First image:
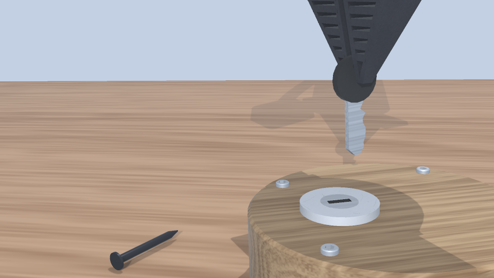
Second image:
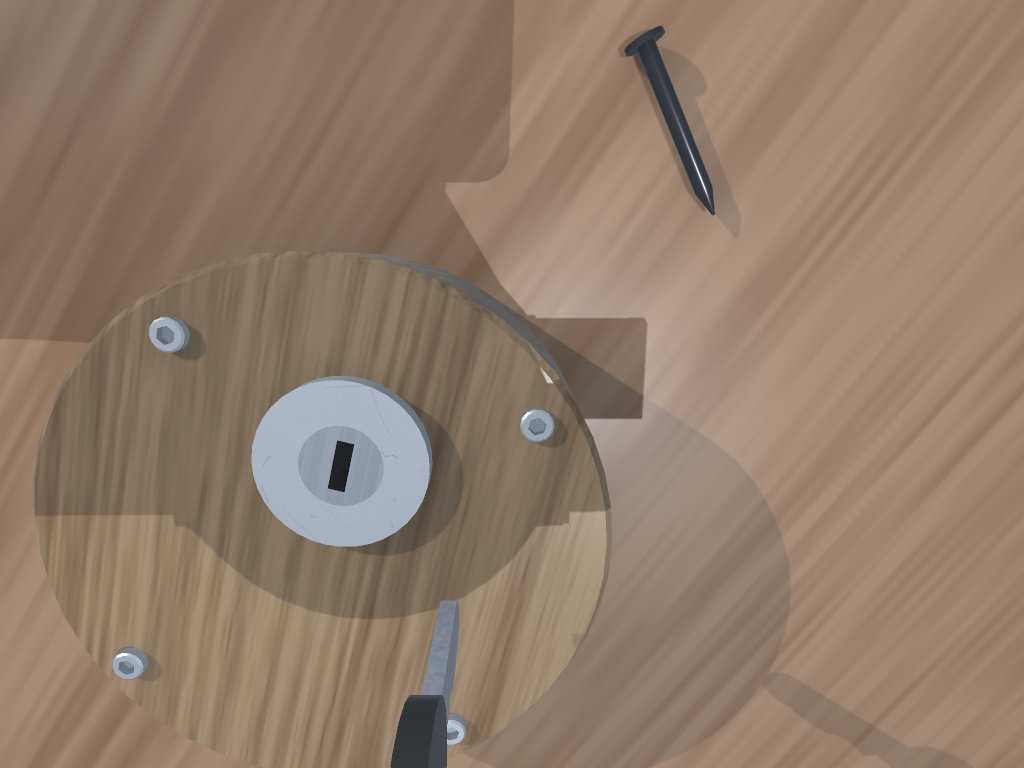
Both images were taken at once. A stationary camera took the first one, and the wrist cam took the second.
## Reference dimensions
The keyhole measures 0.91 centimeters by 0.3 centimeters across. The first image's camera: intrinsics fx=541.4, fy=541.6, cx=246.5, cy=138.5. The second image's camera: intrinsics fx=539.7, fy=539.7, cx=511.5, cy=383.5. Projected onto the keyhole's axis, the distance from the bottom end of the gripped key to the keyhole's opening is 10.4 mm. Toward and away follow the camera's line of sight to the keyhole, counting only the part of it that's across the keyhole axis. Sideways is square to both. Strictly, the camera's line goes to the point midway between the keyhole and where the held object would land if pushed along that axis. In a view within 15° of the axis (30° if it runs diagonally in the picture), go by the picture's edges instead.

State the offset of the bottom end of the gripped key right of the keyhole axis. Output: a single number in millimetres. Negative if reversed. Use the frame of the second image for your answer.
26.2
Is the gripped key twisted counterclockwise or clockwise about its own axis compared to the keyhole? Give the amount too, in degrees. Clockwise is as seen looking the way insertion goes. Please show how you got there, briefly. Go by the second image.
Across its leading end, its midline runs from (443,614) to (459,613)
Matched to the keyhole, that would run from (443,612) to (458,615)
So it's rolled about 15° counterclockwise
Answer: 15 degrees counterclockwise
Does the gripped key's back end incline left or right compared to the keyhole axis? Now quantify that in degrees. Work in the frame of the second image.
1 degree left
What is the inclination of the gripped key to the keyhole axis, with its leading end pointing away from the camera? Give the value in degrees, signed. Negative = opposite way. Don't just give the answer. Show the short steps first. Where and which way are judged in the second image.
Leading end at (451,613)
20 mm back along its center line: (435,709)
If it were straight, that would be at (435,715)
The difference has a component of 5.2 px closer to the camera
At about 6.77 px/mm, that's 5.2 / 6.77 = 0.8 mm
Its back end leans asin(0.8 / 20) = 2° that way, so its leading end points farther from the camera
Answer: 2
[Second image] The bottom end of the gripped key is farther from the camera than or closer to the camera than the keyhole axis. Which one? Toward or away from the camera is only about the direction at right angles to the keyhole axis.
farther
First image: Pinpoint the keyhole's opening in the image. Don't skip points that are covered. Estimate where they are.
(339,201)
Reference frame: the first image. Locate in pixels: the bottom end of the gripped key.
(355,154)
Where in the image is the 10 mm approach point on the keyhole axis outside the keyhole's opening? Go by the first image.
(339,176)
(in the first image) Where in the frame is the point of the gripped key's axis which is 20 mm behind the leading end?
(355,108)
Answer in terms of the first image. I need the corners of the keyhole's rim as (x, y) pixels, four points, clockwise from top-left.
(326,200), (349,198), (352,201), (329,203)
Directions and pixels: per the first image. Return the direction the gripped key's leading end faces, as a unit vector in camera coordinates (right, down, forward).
[0.07, 0.96, 0.29]
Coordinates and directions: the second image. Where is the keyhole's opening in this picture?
(340,466)
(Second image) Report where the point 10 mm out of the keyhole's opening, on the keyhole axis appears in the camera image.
(321,490)
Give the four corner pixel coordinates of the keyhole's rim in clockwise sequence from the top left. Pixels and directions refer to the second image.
(337,440), (354,444), (344,492), (327,488)
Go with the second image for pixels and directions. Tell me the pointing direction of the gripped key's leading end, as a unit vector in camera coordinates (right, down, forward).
[-0.01, -0.18, 0.98]
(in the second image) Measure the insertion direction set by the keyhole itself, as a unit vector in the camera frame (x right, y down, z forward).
[-0.01, -0.22, 0.97]
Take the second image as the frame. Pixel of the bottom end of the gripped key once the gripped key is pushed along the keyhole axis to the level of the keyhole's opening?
(457,577)
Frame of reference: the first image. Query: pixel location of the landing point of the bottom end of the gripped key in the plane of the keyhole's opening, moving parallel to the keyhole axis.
(355,177)
